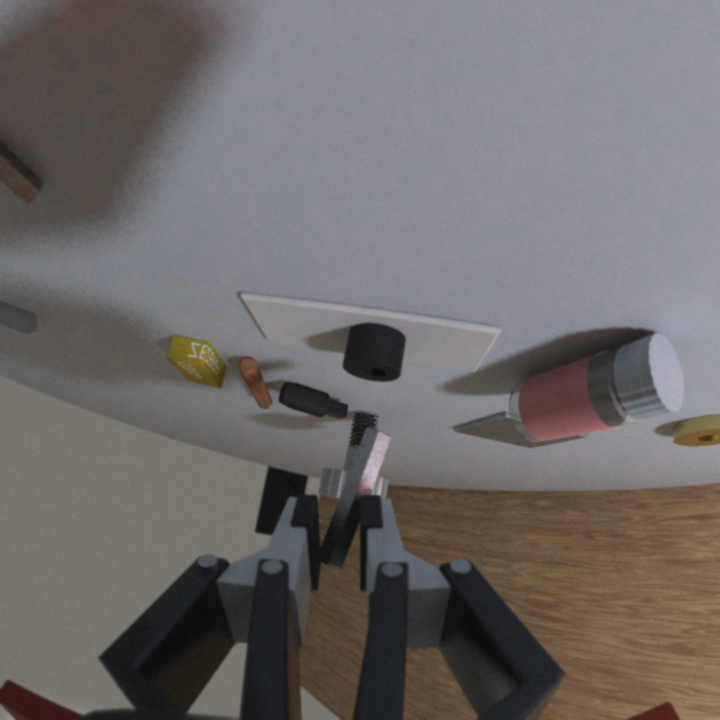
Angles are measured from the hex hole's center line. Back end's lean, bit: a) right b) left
b

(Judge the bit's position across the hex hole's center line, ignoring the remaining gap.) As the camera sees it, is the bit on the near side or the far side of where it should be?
the far side

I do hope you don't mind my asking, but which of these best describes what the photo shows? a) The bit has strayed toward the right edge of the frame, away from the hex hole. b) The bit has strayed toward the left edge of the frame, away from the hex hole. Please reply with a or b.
a

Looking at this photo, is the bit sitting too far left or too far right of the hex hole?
It's sitting too far right.

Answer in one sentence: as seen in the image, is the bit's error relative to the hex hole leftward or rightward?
Its error is rightward.
